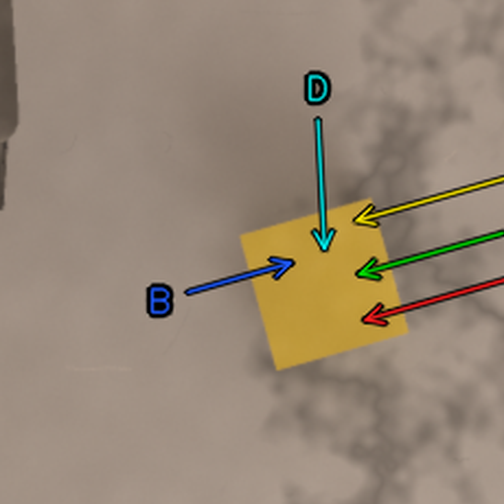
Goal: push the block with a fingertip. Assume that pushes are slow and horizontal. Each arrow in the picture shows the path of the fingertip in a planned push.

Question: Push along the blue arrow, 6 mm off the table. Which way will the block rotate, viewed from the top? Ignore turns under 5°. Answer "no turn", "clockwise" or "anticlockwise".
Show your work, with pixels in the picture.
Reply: The push goes from (187, 292) to (290, 263).
In the picture, it goes mostly right.
The center of mass is at (326, 283).
The push's line passes above the center of mass.
Pushing right, above the center of mass, turns it clockwise.
Answer: clockwise
